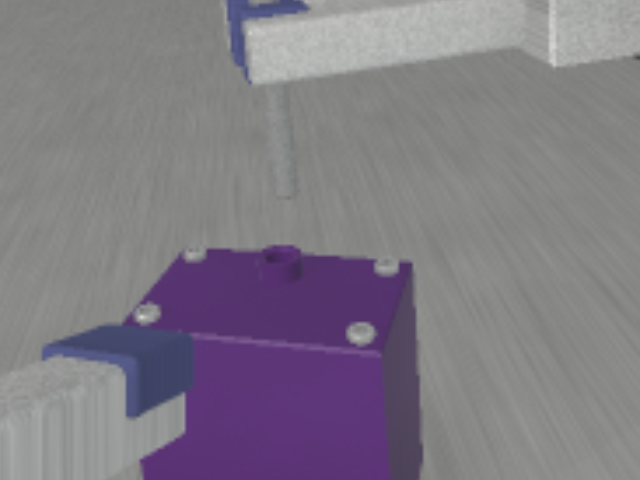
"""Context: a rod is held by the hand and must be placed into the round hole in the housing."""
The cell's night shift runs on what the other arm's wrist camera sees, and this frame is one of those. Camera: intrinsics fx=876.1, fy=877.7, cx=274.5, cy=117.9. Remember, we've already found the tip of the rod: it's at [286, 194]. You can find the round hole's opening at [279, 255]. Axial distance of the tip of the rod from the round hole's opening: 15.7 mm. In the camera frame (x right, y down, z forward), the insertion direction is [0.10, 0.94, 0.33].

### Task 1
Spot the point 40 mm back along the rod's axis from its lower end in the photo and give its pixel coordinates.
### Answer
[268, 36]
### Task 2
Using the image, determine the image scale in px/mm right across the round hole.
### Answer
4.0
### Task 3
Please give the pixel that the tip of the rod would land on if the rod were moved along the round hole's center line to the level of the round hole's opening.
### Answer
[292, 252]
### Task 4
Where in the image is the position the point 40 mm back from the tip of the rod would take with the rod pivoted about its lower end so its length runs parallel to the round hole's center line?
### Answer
[270, 34]
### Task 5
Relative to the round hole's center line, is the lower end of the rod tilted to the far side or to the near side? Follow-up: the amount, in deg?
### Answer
far side, 2°
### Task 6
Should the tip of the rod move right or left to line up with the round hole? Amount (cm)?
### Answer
left, 0.3 cm
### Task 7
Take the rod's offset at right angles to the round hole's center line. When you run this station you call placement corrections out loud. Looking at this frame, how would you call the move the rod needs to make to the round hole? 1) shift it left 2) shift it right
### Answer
1
